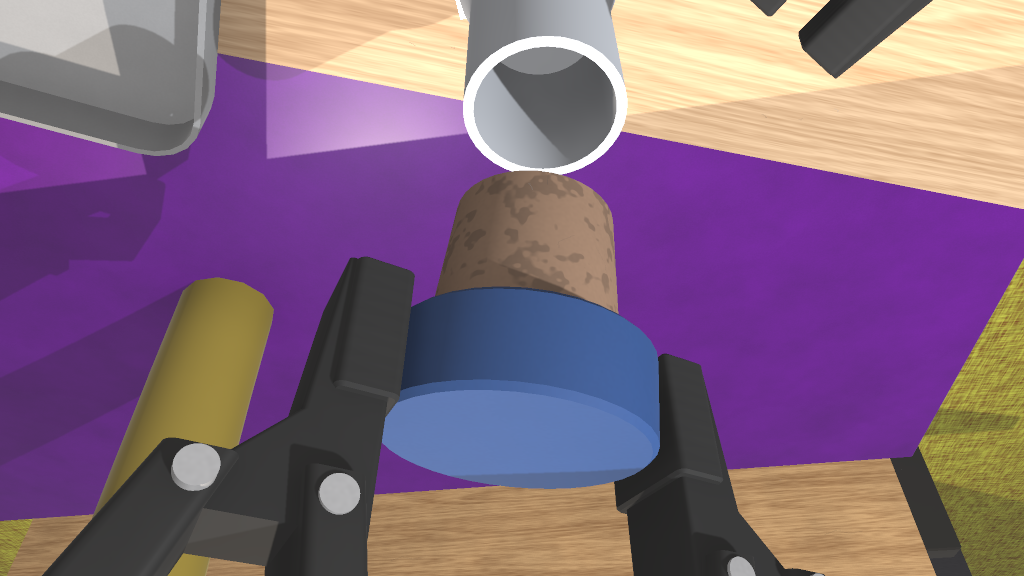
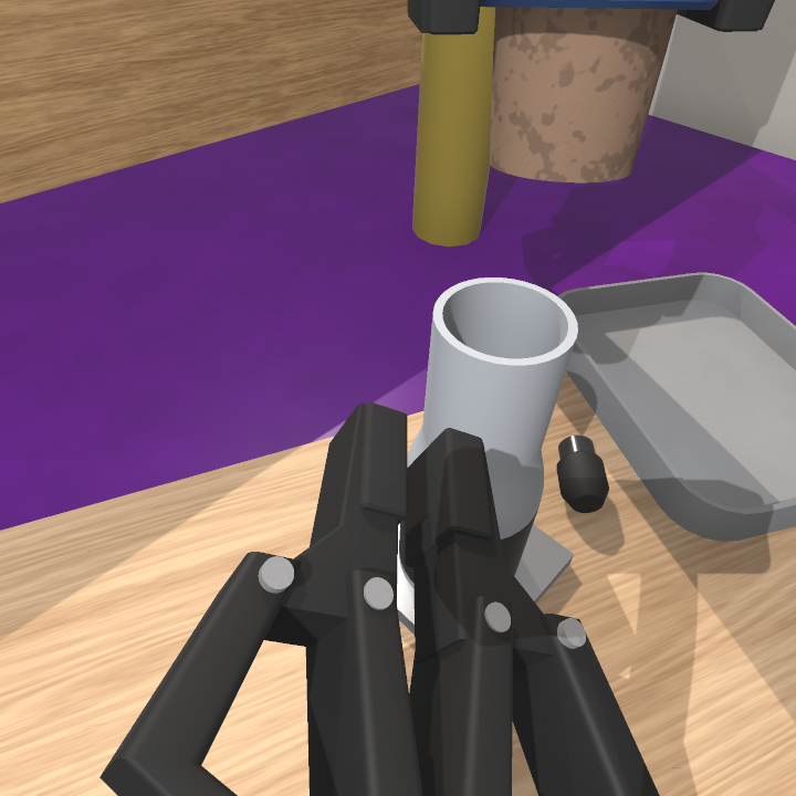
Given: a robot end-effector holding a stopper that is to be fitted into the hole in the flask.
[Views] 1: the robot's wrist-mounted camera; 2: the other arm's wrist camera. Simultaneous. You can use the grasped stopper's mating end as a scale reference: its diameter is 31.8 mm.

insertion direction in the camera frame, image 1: [0.00, -0.75, 0.66]
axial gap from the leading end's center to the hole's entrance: 40 mm
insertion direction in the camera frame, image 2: [-0.03, 0.71, 0.70]
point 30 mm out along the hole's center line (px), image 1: (549, 199)
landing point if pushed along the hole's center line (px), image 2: (523, 319)

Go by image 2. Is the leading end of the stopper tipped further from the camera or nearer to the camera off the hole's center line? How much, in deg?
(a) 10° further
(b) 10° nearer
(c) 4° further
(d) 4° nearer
b

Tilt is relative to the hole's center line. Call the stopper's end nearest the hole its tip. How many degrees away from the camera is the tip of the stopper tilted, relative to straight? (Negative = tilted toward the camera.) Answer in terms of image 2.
-10°

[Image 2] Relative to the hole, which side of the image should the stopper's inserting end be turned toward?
Left

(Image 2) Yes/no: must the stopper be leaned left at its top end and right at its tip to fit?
no
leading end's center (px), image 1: (534, 222)
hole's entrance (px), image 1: (544, 112)
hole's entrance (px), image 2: (504, 317)
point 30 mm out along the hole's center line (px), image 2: (526, 209)
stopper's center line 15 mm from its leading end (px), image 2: (571, 85)
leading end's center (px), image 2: (559, 165)
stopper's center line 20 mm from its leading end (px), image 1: (525, 315)

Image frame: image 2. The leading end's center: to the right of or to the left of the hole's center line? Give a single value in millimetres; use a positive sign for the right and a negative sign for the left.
5
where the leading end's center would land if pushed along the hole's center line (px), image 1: (530, 99)
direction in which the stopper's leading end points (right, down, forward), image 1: [0.09, -0.84, 0.53]

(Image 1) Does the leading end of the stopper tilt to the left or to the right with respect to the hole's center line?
right

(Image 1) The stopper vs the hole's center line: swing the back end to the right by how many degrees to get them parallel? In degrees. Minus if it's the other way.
6
